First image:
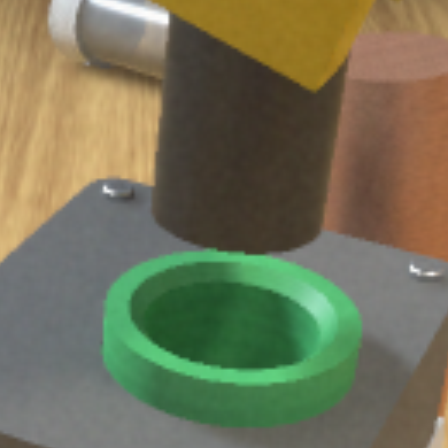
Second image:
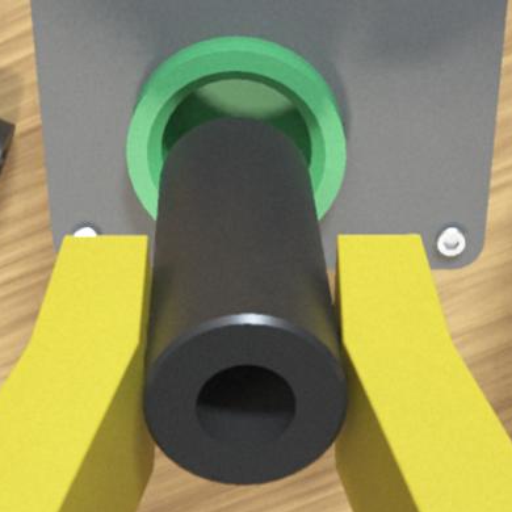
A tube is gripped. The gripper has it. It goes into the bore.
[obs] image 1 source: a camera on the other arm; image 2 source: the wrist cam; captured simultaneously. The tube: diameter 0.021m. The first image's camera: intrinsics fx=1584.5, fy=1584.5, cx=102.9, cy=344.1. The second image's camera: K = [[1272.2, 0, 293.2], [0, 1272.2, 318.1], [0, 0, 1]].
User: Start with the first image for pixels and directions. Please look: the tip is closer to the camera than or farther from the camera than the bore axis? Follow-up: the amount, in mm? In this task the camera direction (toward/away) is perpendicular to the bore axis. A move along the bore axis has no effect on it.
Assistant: 0.4 mm farther
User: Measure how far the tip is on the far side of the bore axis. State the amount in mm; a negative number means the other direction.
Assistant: 0.4
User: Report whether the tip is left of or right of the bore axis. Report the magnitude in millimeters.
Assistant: 0.9 mm left
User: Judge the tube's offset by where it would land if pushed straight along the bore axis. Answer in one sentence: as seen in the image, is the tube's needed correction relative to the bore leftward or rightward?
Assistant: Its needed correction is rightward.
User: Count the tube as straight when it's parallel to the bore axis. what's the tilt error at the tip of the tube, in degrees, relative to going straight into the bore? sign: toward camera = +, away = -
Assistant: +2°
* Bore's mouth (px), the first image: (233, 312)
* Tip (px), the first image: (236, 215)
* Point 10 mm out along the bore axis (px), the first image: (241, 242)
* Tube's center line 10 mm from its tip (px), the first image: (246, 138)
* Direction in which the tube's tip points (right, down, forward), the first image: [-0.07, 0.86, 0.50]
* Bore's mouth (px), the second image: (236, 156)
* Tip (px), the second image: (235, 188)
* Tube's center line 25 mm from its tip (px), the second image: (239, 273)
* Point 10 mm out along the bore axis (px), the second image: (235, 184)
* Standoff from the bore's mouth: 13.5 mm
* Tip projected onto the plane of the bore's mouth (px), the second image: (237, 150)
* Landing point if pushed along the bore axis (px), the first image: (226, 310)
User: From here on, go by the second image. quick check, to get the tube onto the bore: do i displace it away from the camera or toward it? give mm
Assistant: away from the camera, 1.0 mm
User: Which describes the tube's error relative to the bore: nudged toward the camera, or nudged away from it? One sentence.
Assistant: It's nudged toward the camera.
